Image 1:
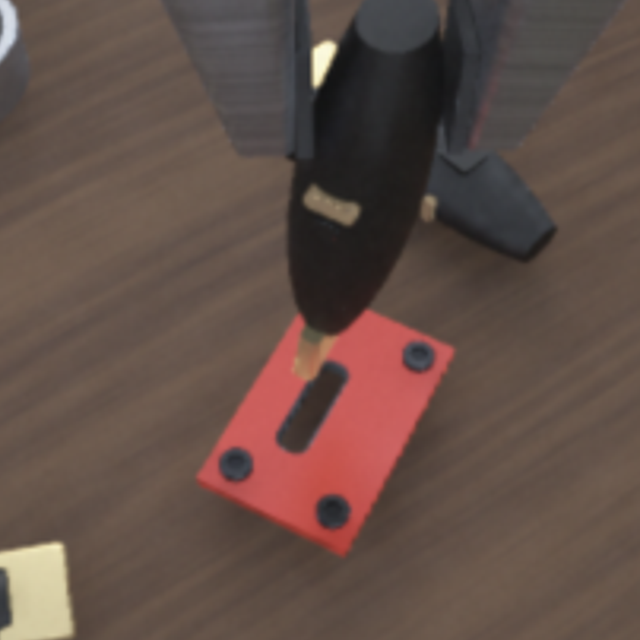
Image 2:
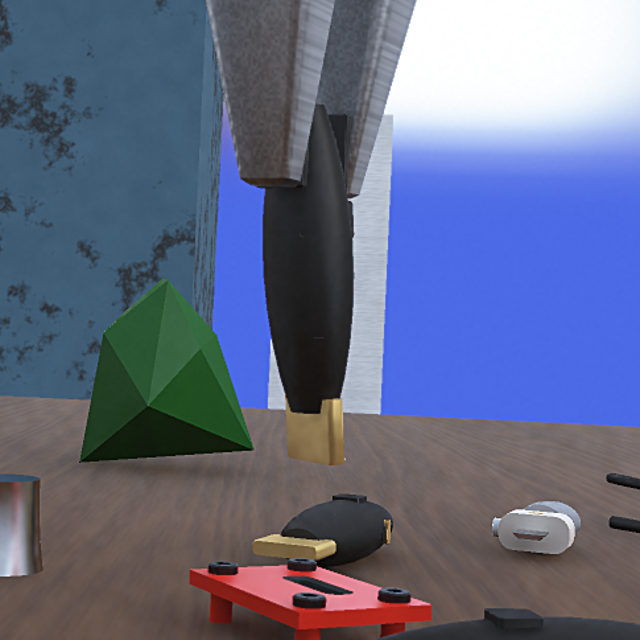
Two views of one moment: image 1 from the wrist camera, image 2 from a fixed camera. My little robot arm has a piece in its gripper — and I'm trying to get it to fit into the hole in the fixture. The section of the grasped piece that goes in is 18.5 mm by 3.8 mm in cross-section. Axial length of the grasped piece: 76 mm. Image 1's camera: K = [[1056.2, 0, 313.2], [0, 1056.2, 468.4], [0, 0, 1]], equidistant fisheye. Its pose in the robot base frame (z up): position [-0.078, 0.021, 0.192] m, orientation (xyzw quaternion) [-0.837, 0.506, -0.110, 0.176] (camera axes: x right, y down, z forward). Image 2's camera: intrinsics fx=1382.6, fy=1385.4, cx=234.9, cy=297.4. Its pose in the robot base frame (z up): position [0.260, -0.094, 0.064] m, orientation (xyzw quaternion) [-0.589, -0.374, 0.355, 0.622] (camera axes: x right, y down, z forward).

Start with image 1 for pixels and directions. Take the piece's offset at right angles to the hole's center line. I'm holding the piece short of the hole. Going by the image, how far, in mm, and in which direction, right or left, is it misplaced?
1.8 mm, right
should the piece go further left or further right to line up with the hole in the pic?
further left
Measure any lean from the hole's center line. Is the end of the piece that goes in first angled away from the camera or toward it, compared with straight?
away
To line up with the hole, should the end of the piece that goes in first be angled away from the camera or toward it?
toward
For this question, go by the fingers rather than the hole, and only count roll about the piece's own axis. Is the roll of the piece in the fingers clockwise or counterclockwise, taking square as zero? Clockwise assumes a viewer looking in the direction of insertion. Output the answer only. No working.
clockwise
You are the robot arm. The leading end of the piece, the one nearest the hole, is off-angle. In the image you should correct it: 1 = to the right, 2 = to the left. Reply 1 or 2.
1
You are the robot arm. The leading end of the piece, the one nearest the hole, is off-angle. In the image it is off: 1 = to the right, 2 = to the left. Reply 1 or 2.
2
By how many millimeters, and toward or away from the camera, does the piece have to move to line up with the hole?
0.7 mm away from the camera.
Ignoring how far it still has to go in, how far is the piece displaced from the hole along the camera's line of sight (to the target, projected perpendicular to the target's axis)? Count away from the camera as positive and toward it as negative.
-0.7 mm
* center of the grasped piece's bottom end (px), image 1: (324, 337)
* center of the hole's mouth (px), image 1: (313, 406)
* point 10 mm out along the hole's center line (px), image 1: (313, 381)
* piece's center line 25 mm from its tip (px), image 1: (342, 258)
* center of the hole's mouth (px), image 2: (317, 584)
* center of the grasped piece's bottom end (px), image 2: (315, 460)
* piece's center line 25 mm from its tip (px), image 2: (311, 344)
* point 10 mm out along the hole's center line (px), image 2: (319, 538)
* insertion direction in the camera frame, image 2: [-0.05, 1.00, -0.03]
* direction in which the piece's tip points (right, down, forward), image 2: [0.04, 1.00, 0.03]
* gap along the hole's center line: 26.7 mm
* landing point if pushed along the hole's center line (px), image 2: (309, 585)
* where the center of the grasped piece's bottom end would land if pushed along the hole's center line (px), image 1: (322, 409)
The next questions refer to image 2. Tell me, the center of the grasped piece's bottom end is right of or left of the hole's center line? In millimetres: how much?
1.5 mm left
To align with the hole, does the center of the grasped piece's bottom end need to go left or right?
right
